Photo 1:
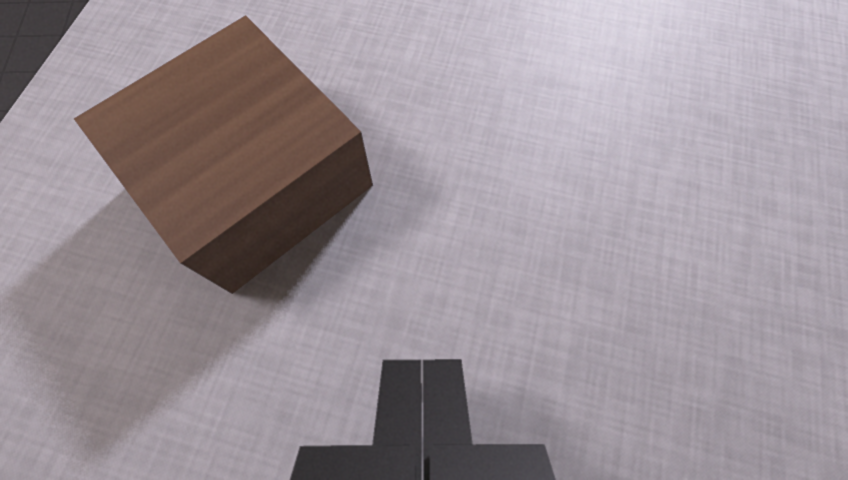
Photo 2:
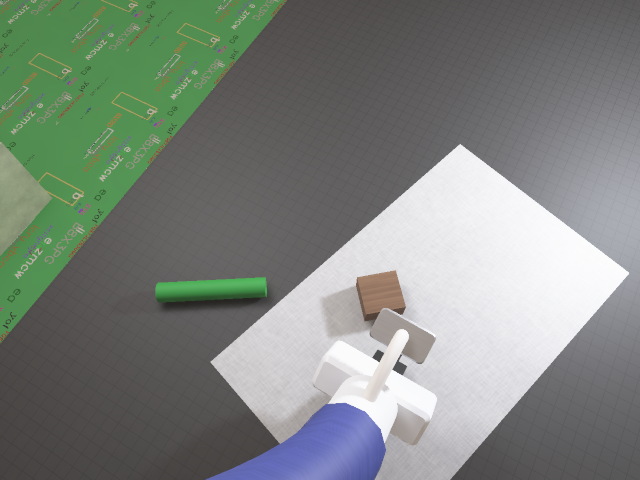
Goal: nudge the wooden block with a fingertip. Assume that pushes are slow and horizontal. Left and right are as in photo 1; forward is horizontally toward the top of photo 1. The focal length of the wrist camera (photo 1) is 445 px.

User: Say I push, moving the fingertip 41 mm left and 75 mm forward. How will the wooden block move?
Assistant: It slides, and turns counterclockwise by about 30° (seen from above).

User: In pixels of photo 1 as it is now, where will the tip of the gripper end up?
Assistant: (276, 117)

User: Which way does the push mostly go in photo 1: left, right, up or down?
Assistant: up

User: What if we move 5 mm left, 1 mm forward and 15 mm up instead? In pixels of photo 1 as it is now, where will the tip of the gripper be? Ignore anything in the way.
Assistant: (395, 393)

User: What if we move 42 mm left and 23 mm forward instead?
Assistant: (248, 296)

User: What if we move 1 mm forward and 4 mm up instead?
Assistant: (420, 393)

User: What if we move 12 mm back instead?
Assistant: (422, 460)

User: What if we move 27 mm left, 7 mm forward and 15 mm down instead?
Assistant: (318, 372)
